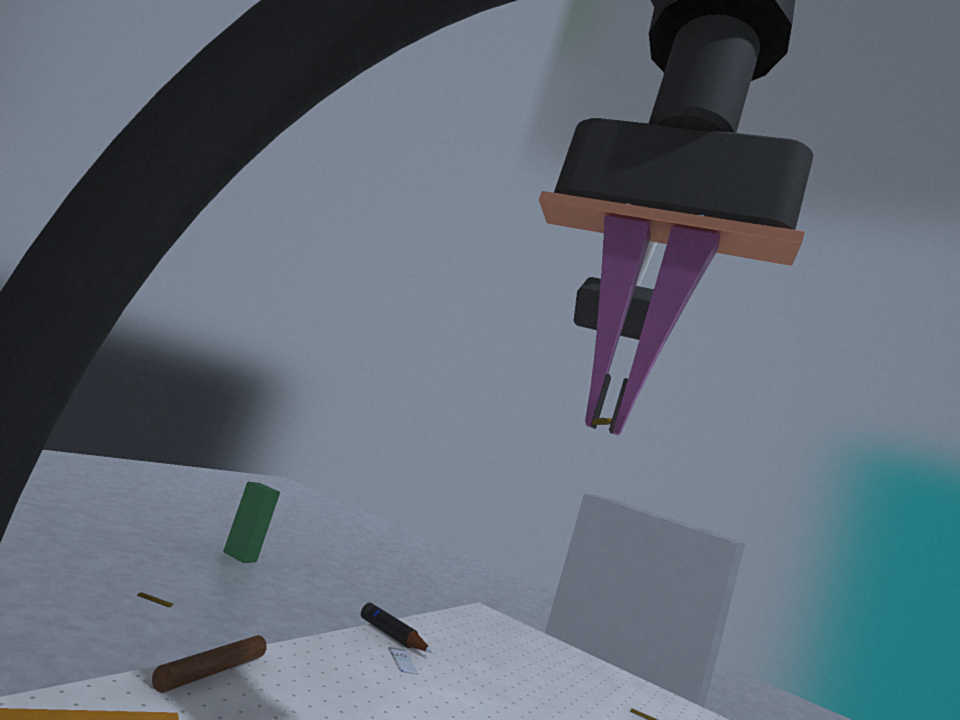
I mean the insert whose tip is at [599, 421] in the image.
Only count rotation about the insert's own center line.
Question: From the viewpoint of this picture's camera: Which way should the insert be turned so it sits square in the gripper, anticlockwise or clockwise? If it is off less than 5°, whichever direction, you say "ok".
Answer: clockwise

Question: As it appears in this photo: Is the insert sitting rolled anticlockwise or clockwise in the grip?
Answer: anticlockwise

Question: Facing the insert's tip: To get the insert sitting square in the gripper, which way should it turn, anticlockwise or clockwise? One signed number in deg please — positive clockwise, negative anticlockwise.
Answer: 27

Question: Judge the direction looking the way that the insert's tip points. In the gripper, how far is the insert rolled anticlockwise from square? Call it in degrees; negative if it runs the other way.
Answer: -27
